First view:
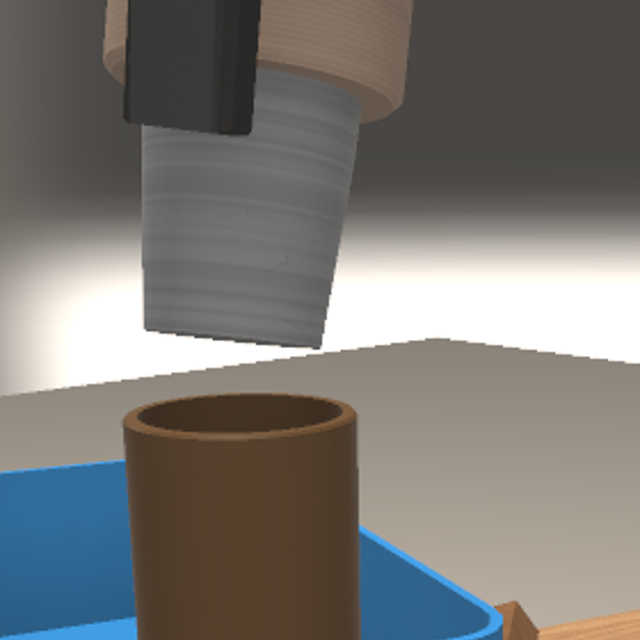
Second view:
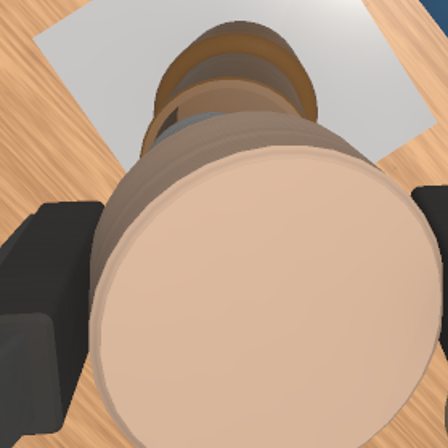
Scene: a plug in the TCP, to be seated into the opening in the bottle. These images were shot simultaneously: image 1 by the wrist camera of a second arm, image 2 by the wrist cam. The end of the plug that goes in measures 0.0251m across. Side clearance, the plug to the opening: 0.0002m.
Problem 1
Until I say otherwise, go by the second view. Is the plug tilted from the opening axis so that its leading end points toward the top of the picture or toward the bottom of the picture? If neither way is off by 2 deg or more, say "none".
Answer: Up
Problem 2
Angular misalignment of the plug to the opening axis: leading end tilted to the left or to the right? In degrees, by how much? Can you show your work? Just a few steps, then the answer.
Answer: Leading end at x=211, y=181
30 mm back along its center line: x=249, y=260
If it were straight, that would be at x=197, y=247
The difference has a component of 52.2 px to the right
At about 8.9 px/mm, that's 52.2 / 8.9 = 5.9 mm
Its tail end leans asin(5.9 / 30) = 11° that way, so its leading end points to the left
Answer: 11 deg left
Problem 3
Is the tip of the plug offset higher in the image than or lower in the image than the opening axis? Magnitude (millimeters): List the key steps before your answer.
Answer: Leading end at x=211, y=181, opening at x=229, y=165
Gap along the axis ≈ 9.4 mm
Pushed straight in, it lands at x=214, y=166
Its miss has a component of 1.5 px toward the bottom of the picture
Scale that way ≈ 5.99 px/mm
Offset = 1.5 / 5.99 = 0.3 mm
Answer: 0.3 mm lower
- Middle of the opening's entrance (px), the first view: x=240, y=412
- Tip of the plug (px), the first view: x=232, y=339
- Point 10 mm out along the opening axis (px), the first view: x=237, y=331
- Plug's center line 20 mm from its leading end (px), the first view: x=247, y=170
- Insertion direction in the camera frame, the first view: [0.01, 0.96, 0.29]
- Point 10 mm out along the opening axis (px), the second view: x=227, y=180
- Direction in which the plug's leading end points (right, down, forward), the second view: [-0.28, -0.17, 0.94]
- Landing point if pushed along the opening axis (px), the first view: x=236, y=416
